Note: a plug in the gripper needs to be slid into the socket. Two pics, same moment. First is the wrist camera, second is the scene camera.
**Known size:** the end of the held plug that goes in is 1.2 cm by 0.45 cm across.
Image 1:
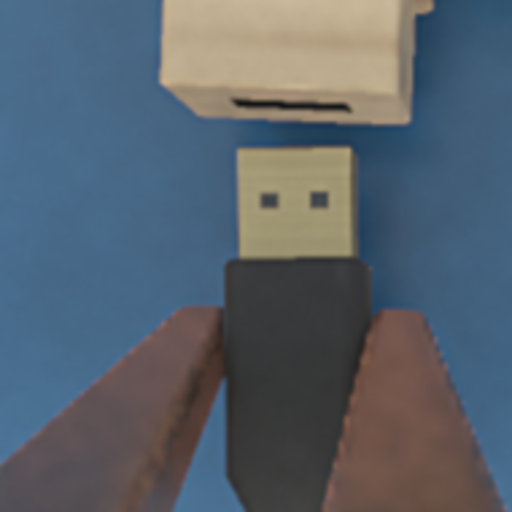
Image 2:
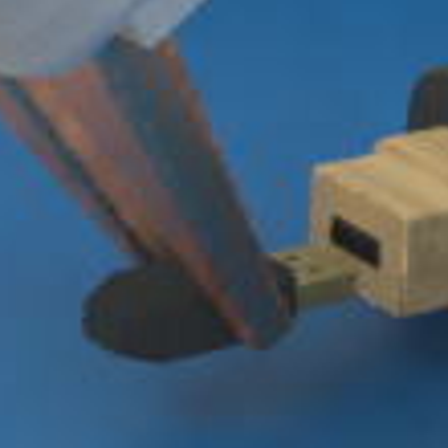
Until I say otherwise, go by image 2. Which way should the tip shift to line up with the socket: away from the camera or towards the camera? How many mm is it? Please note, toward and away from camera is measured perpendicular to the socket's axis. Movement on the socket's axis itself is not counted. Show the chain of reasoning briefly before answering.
Image 2: tip at (332, 271), socket at (355, 241)
Image 1: tip at (298, 151), socket at (291, 105)
Let g be the gap along the axis, d the offset away from image 2's camera, and s the offset downward in image 2
s ≈ 3.4 mm
In image 2 it looks 4.3 mm out along the axis: 0.82 g + 0.57 d = 4.3
In image 1 it looks 0.8 mm across the axis (right is positive): -0.79 d + 0.62 s = 0.8
Solving: g = 4.1 mm, d = 1.7 mm
So: 1.7 mm towards
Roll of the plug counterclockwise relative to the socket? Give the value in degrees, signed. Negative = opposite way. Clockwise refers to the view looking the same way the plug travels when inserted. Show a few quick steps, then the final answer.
Across its tip, its midline runs from (331, 285) to (332, 256)
Matched to the socket, that would run from (330, 285) to (333, 256)
So it's rolled about 1° counterclockwise
So: +1
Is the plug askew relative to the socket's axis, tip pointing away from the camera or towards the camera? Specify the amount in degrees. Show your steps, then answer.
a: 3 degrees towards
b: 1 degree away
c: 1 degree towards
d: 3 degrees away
Tip at (332, 271)
30 mm back along its center line: (164, 311)
If it were straight, that would be at (158, 311)
The difference has a component of 6.0 px towards the camera
At about 3.69 px/mm, that's 6.0 / 3.69 = 1.6 mm
Its tail end leans asin(1.6 / 30) = 3° that way, so its tip points away from the camera
So: d
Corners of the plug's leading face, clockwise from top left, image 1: (237, 147), (350, 145), (357, 154), (247, 156)
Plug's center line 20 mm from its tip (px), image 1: (300, 336)
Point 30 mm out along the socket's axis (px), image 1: (281, 391)
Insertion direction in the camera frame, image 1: [0.03, -1.00, 0.02]
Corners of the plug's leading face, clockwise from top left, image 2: (307, 243), (359, 269), (357, 298), (305, 272)
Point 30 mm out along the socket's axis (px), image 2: (183, 280)
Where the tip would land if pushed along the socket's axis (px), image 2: (354, 265)
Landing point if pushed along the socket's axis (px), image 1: (299, 113)
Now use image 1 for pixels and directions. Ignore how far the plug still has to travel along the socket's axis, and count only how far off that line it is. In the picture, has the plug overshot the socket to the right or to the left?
It has overshot to the right.
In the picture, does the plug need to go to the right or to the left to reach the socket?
It needs to go to the left.
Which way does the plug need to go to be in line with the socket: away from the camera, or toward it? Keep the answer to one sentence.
It needs to go toward the camera.
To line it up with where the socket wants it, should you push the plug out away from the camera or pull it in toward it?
Pull in
